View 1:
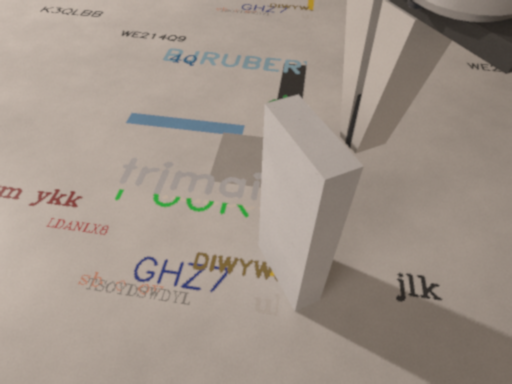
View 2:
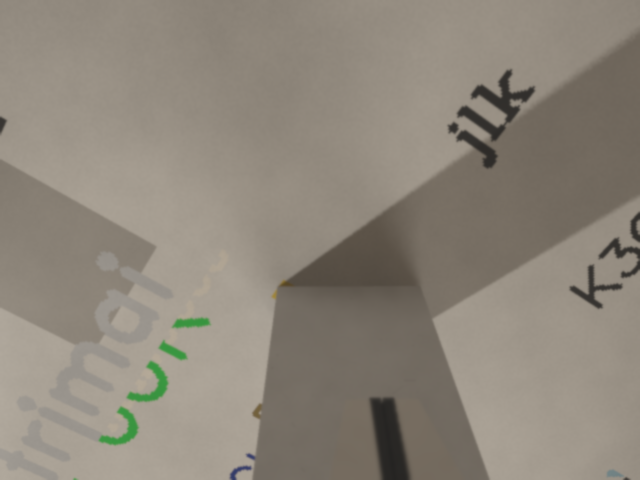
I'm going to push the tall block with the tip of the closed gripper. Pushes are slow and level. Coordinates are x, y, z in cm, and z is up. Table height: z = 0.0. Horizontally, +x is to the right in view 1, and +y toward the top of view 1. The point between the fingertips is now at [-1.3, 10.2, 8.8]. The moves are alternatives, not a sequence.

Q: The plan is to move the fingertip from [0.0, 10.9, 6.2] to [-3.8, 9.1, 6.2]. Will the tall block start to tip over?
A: Yes.

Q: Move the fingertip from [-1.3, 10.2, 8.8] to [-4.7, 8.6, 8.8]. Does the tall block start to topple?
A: Yes

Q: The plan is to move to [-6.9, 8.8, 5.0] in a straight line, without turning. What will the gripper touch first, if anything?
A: The tall block

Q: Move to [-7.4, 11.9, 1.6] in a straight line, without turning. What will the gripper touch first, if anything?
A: The tall block

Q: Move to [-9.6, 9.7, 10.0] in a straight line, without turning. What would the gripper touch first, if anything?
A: The tall block
